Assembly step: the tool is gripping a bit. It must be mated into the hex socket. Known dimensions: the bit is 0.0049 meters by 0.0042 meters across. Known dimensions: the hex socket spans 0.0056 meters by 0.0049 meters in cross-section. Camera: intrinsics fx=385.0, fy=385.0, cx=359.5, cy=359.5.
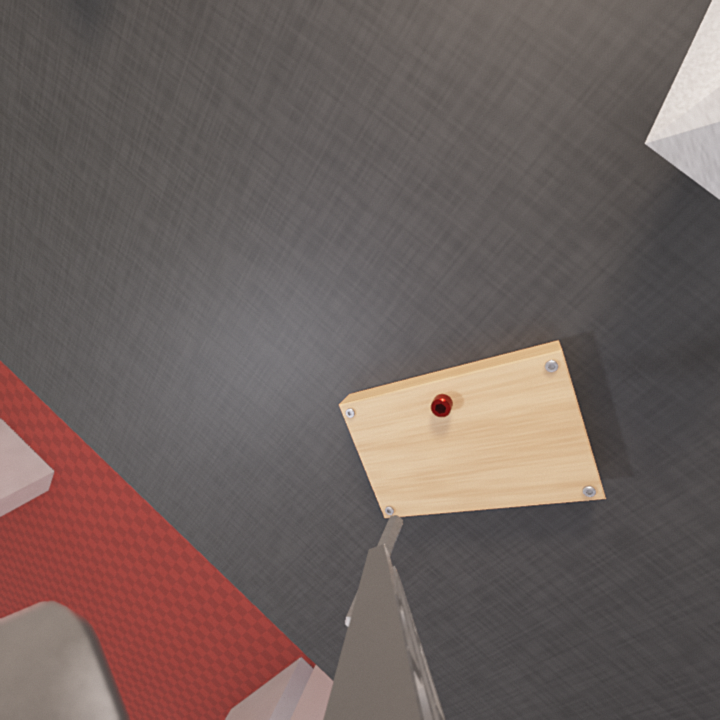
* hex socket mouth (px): (440,408)
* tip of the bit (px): (396,520)
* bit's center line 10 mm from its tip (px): (387,543)
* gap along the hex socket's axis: 67.5 mm
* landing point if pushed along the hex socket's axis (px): (436,425)
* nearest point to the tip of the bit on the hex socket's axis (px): (402,497)
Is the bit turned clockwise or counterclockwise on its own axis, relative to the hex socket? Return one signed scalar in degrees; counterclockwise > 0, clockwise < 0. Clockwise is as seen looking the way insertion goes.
0.1
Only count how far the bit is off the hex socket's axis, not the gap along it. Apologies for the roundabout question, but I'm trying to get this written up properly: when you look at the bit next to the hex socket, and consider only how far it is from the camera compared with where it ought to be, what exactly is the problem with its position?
It's too far from the camera
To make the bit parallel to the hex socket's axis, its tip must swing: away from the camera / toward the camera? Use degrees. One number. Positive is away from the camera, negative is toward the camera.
2.1
